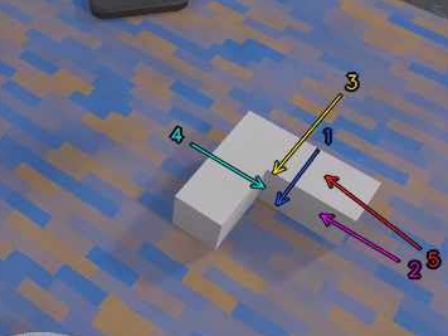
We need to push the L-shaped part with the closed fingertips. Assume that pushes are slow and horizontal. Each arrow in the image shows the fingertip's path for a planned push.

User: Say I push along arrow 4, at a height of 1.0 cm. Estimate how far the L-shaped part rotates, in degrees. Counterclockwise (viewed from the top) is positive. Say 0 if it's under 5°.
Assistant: 0
